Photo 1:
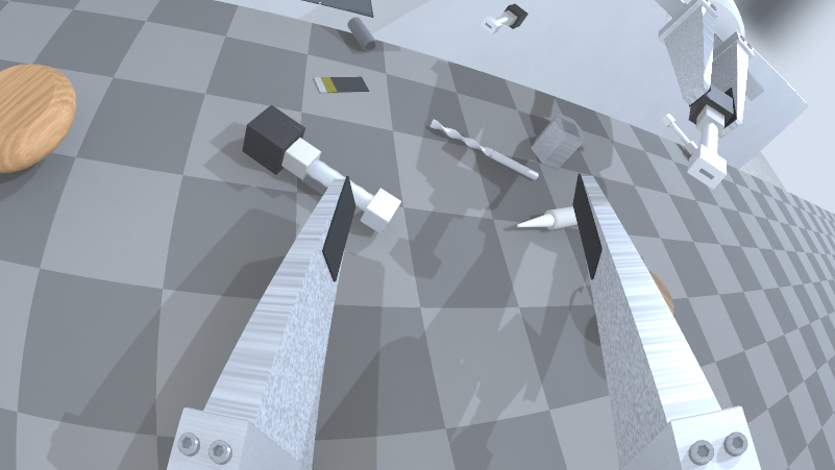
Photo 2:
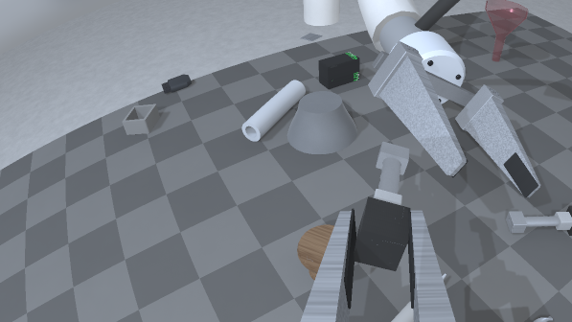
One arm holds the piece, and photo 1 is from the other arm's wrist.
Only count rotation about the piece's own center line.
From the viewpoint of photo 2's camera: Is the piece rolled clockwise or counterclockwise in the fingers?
Clockwise
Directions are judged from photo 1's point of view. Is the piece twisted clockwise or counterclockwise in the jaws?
Counterclockwise
